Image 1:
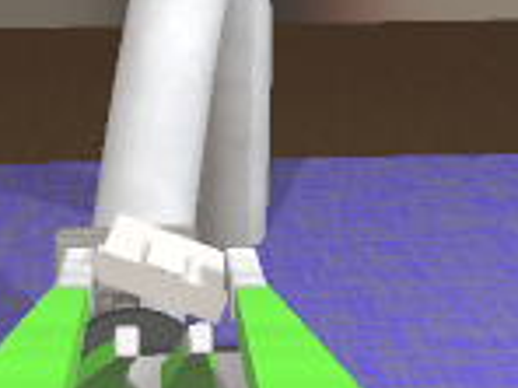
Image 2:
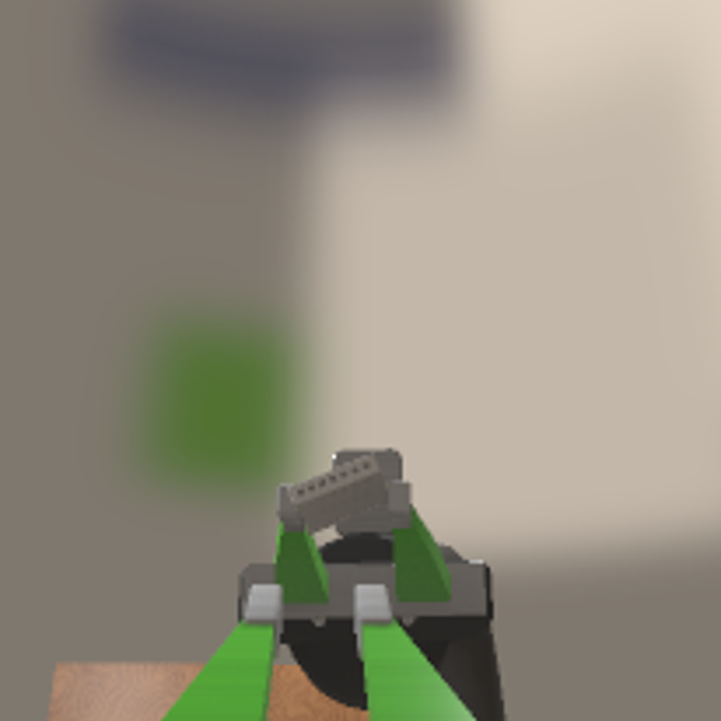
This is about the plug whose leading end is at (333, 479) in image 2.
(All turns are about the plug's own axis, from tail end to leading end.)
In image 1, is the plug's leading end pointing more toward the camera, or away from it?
away
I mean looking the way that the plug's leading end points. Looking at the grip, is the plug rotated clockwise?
yes
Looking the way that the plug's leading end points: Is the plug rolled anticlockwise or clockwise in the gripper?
clockwise
